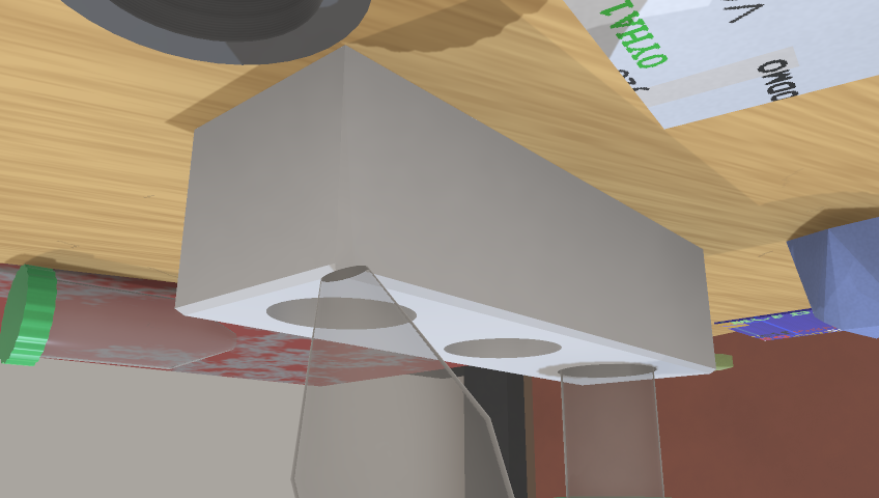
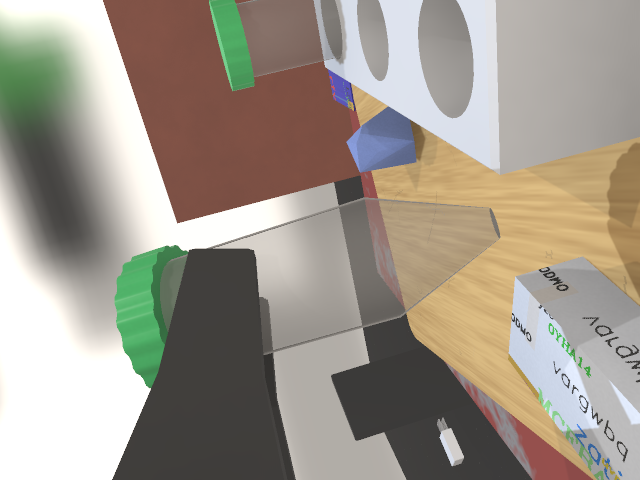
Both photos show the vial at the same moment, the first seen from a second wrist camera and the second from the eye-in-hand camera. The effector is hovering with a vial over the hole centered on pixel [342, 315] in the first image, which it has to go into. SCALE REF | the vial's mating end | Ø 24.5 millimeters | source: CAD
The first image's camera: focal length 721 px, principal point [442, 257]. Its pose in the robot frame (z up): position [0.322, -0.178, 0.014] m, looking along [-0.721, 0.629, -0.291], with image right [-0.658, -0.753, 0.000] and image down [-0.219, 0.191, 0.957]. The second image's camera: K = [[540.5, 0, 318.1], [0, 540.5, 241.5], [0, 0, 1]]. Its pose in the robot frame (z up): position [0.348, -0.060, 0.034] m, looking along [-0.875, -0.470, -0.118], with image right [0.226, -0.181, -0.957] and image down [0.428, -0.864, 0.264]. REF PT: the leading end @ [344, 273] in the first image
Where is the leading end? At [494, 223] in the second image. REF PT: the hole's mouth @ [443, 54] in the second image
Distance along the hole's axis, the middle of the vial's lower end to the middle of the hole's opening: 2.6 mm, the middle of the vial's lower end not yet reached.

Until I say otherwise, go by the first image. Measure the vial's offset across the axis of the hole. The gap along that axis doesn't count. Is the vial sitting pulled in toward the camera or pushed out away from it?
Pulled in toward the camera, 36.4 mm.
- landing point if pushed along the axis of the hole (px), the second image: [507, 219]
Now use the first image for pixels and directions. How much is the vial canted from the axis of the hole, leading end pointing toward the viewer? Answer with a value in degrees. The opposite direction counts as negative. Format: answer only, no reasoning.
2
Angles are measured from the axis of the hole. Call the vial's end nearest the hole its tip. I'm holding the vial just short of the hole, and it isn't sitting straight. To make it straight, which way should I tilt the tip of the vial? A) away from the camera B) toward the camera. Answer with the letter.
A
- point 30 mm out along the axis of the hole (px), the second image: [302, 88]
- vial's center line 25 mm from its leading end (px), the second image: [368, 261]
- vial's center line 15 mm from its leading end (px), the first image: [376, 390]
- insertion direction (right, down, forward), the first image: [0.00, -0.96, 0.29]
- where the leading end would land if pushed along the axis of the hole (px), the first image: [345, 254]
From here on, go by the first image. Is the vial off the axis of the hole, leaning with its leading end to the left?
yes
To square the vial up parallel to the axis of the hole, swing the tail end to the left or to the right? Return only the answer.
left
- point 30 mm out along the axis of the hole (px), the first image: [335, 496]
